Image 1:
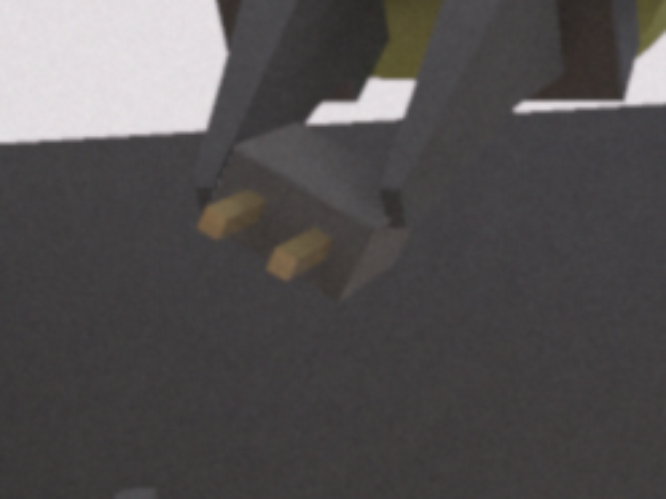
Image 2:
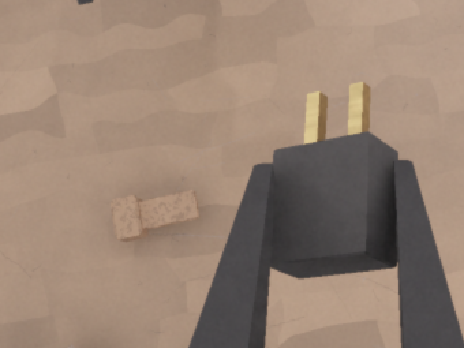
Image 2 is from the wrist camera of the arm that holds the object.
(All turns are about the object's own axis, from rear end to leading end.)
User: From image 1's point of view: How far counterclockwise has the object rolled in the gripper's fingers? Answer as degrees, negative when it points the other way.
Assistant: -29
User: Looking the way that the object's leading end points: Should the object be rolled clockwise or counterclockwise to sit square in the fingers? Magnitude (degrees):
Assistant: Clockwise, 29 degrees
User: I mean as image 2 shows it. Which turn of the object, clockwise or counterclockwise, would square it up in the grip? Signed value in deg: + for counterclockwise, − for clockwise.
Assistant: -29
